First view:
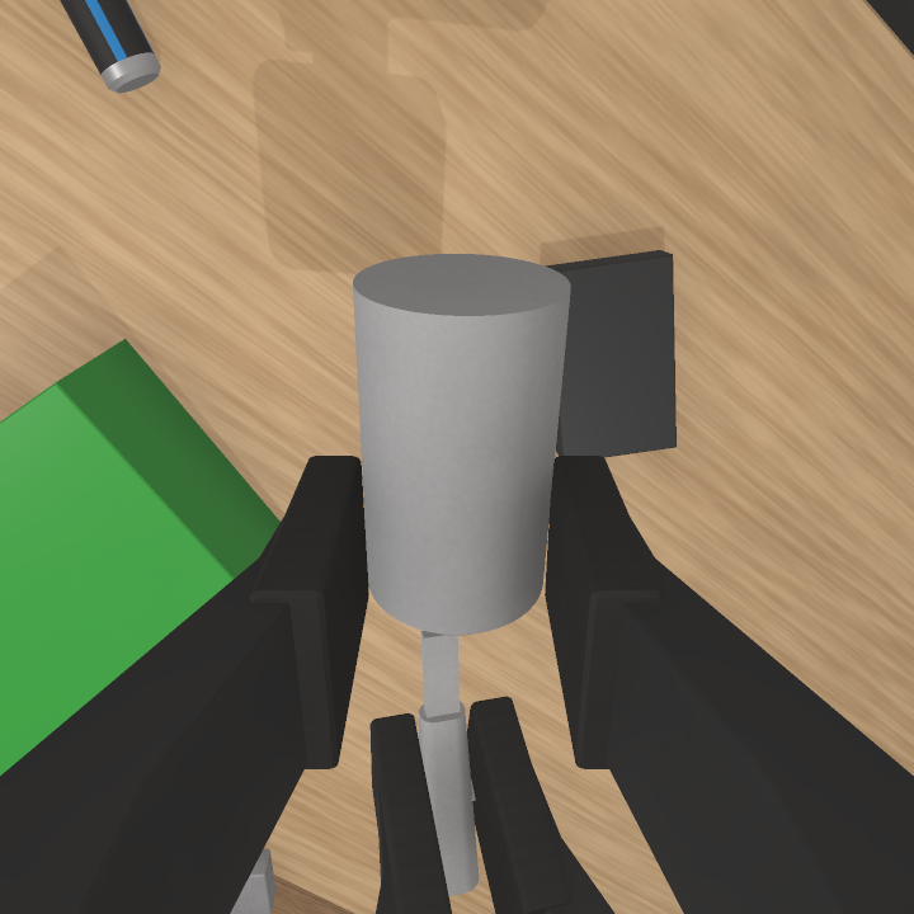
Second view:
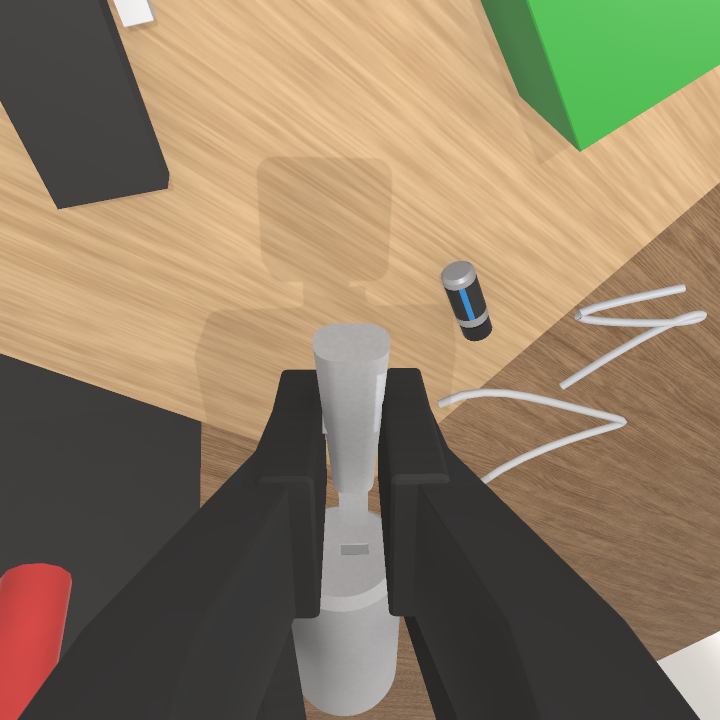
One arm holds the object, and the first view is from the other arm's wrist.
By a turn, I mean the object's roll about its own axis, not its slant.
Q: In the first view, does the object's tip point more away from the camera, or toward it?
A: Toward

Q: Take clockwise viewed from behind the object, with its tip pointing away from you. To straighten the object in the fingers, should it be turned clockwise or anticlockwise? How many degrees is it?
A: 0.0°
